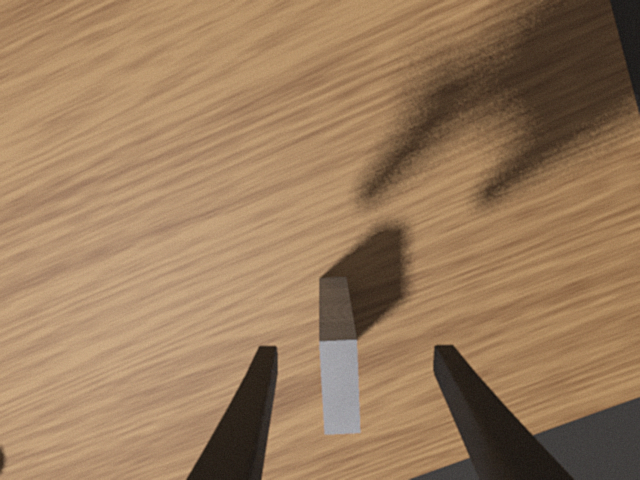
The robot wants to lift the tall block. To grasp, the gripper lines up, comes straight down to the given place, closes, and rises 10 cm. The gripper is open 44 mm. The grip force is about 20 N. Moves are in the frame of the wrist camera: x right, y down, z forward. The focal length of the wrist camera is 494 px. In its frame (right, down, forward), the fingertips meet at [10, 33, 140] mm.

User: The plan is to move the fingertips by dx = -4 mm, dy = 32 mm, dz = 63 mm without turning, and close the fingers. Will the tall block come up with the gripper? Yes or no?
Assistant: No

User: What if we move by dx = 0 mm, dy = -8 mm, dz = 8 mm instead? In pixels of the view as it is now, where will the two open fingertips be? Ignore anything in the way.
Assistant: [280, 325] and [427, 324]

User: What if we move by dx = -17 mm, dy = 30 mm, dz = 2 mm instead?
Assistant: [218, 461] and [371, 460]

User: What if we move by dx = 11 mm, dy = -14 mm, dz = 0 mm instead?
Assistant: [315, 310] and [471, 309]

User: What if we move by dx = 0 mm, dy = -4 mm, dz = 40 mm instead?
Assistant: [287, 320] and [408, 320]

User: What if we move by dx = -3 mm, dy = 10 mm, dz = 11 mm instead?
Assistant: [270, 381] and [414, 380]

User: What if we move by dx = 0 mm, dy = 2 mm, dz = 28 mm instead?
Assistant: [284, 344] and [414, 343]

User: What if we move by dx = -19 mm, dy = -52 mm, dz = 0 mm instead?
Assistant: [210, 175] and [365, 175]
